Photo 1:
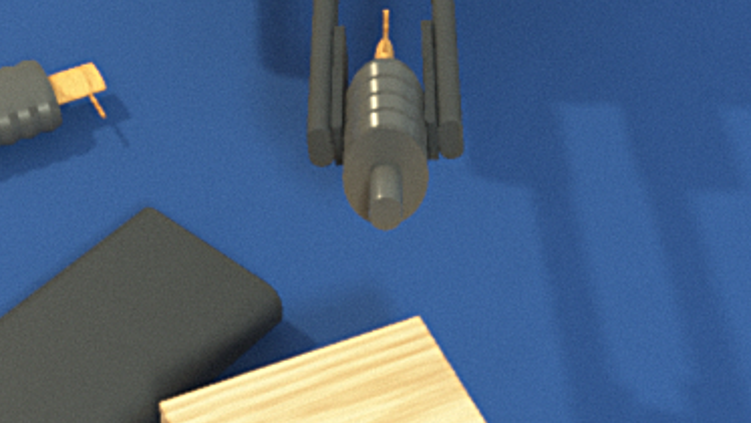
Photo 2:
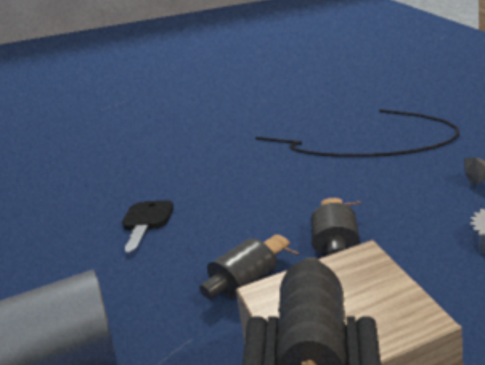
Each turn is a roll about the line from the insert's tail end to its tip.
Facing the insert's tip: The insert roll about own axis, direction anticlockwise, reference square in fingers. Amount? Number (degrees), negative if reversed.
-6
